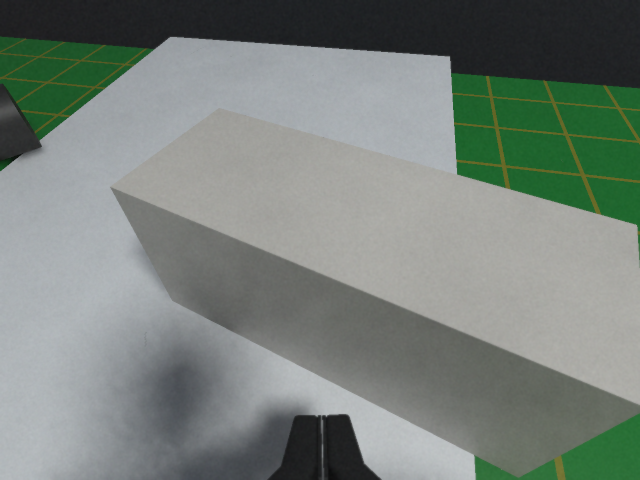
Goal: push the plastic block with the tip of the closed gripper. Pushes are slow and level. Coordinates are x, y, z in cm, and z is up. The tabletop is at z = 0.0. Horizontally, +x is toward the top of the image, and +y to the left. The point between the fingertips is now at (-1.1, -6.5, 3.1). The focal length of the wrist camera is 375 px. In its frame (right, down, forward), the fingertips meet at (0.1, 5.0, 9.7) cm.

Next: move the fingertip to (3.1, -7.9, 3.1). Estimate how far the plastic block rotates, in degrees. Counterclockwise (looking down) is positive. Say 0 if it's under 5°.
13

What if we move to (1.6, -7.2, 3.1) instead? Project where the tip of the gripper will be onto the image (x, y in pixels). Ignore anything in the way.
(347, 340)

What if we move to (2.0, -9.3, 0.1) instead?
(398, 368)

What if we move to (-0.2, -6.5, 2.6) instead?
(322, 407)
